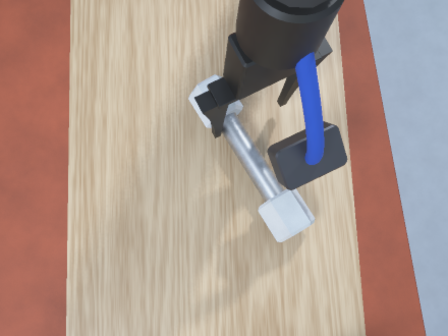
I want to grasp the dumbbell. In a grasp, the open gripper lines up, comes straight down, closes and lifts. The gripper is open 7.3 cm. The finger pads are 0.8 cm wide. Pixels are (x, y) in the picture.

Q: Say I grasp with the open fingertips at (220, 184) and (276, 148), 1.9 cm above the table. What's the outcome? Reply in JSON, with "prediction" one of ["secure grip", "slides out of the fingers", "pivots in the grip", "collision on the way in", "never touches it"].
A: {"prediction": "secure grip"}
